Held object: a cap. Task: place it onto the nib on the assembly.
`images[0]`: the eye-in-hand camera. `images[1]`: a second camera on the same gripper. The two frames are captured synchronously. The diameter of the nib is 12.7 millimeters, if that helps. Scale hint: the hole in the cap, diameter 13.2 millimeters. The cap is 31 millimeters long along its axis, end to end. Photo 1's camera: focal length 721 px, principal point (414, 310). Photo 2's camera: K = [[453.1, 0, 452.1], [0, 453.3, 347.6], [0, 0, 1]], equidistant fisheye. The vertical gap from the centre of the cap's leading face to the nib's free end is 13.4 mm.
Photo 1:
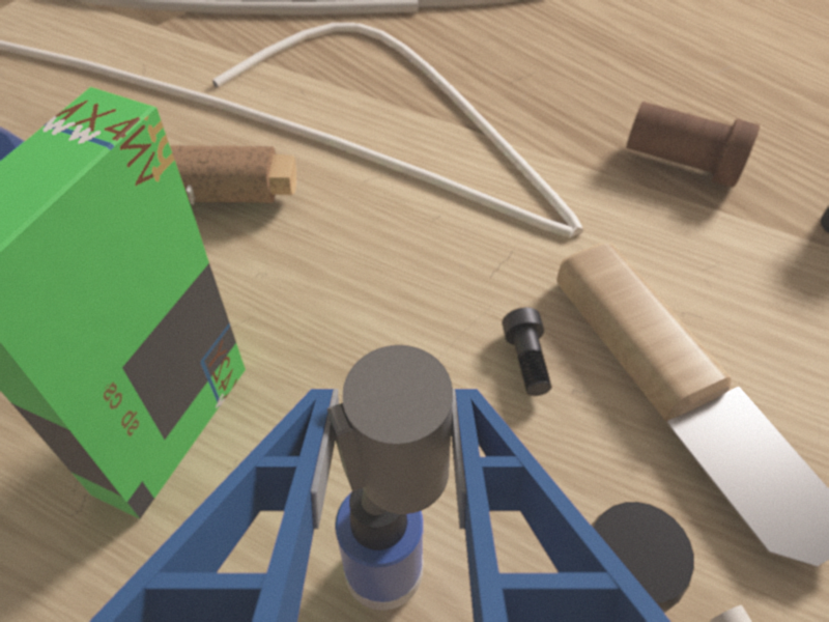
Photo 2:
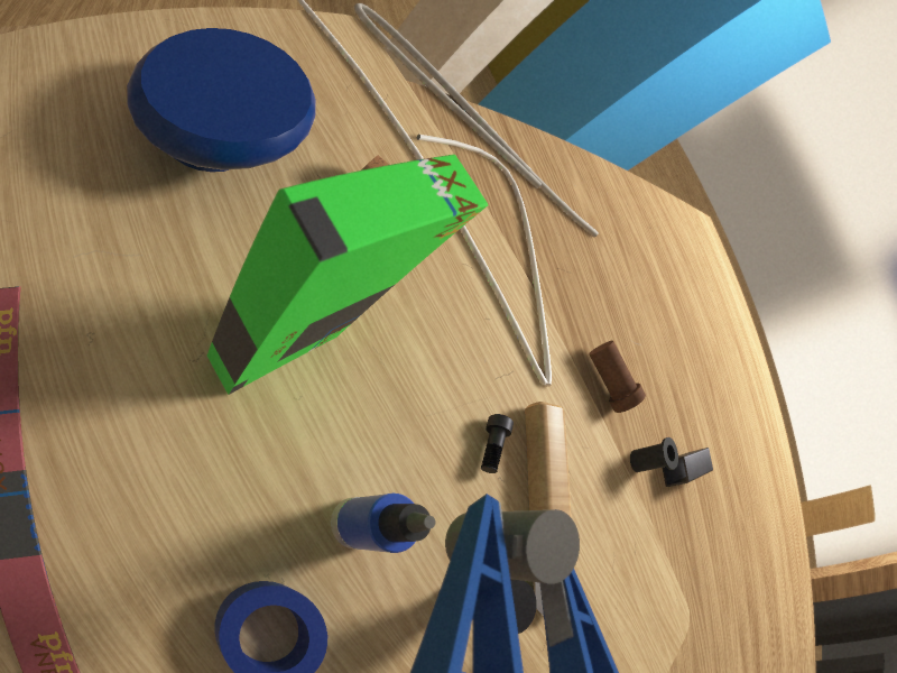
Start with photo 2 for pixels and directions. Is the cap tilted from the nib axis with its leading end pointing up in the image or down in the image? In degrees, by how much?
up, 2.6 degrees

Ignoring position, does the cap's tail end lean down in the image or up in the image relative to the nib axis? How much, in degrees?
down, 2.6 degrees

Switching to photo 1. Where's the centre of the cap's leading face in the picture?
(404, 470)

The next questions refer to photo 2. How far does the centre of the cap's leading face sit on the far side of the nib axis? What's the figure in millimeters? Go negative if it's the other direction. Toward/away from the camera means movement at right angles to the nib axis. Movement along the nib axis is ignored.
3.9

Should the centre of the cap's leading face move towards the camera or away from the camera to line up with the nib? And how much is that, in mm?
towards, 3.9 mm

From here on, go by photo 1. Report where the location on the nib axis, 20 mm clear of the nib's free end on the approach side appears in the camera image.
(370, 436)

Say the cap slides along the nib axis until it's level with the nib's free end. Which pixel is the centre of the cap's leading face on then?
(405, 500)

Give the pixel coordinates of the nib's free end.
(375, 484)

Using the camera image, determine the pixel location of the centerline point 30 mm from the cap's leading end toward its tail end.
(397, 393)

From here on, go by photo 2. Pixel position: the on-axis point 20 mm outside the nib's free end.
(474, 520)

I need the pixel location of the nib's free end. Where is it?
(429, 522)

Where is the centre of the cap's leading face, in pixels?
(470, 542)

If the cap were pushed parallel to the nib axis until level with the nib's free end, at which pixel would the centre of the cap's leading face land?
(441, 541)

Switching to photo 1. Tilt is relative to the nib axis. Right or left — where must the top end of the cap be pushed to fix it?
It must be pushed to the right.

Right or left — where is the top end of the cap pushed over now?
It is pushed over to the left.
